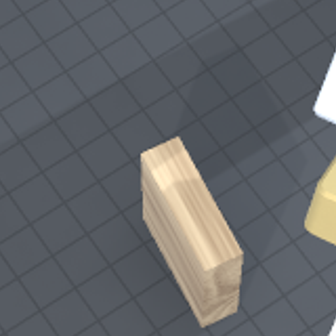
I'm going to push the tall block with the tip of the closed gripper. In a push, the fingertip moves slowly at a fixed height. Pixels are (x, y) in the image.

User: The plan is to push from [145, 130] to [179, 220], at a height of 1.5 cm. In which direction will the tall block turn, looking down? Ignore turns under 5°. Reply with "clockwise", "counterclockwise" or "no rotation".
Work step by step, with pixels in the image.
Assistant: In the image, it goes mostly down.
The center of mass is at [190, 234]. Projected to the push's height, it's at [190, 252].
The push's line passes through the center of mass.
Pushing down, through the center of mass, slides it with almost no turn.
Answer: no rotation
